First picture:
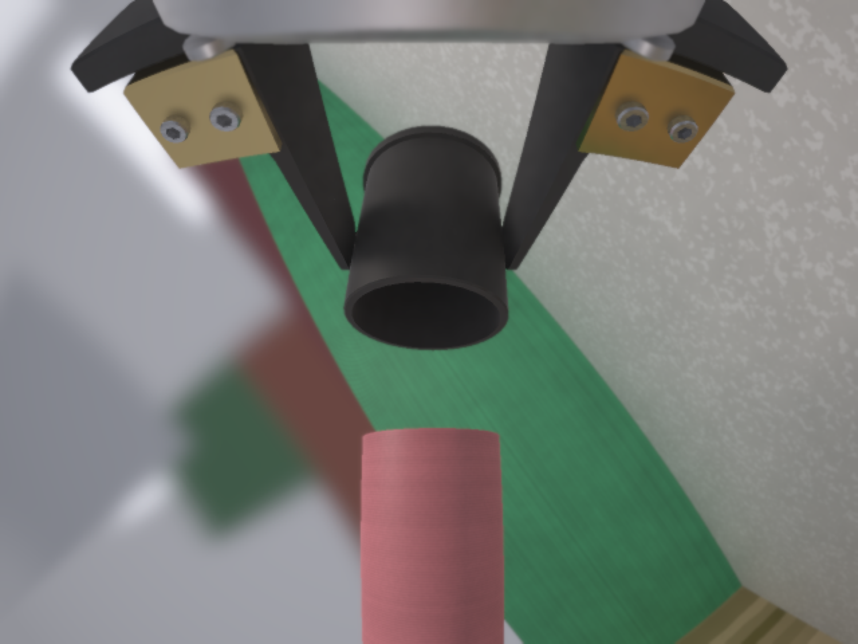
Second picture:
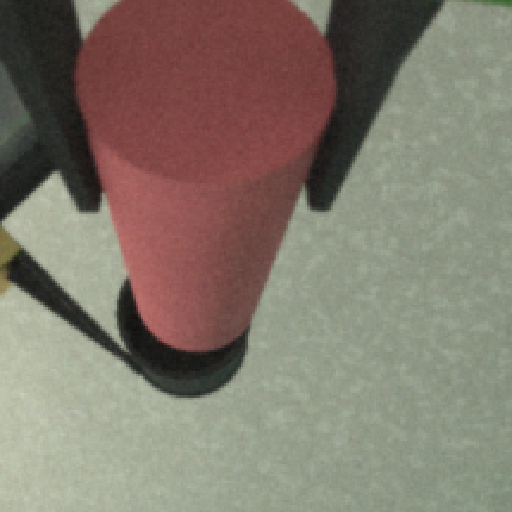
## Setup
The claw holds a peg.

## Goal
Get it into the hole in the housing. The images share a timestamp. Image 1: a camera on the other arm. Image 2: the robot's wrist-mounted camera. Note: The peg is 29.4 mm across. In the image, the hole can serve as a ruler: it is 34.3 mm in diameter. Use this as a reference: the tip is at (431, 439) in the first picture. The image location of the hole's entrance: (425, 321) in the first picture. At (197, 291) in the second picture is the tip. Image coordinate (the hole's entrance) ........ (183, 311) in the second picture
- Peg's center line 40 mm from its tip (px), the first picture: (432, 618)
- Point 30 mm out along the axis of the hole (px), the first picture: (419, 453)
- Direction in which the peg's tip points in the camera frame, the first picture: [-0.01, -0.90, 0.44]
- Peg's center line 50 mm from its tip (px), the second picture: (200, 207)
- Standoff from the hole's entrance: 26.5 mm
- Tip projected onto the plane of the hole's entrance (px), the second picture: (198, 313)
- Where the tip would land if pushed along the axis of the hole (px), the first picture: (435, 327)
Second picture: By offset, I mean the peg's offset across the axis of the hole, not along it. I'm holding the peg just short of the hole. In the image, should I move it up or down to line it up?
up
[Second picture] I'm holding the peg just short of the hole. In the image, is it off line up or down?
down
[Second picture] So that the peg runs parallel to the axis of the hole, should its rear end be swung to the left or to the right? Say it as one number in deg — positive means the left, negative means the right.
1.4
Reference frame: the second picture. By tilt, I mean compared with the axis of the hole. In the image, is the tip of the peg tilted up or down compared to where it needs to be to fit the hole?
down
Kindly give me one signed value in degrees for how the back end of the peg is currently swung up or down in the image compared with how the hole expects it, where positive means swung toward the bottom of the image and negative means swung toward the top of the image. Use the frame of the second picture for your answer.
-2.4°
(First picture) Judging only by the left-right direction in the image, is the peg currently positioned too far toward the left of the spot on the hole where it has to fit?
No
